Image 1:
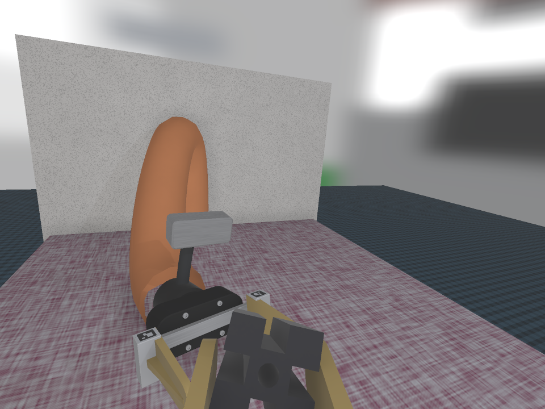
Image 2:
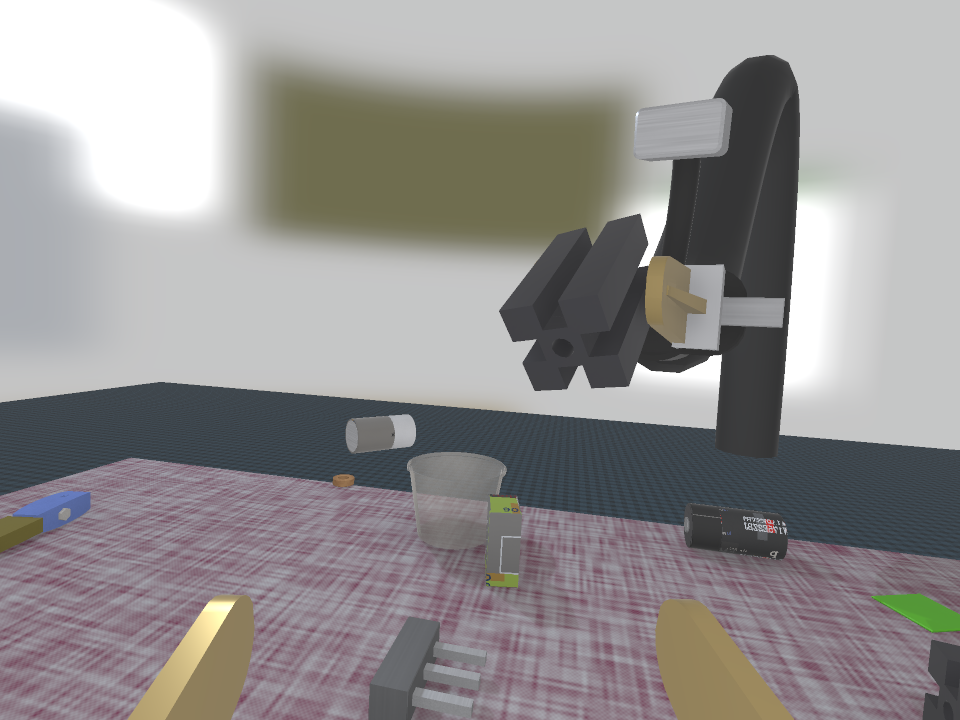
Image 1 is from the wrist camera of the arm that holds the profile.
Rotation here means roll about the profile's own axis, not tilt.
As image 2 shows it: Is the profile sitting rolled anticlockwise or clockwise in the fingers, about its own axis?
anticlockwise
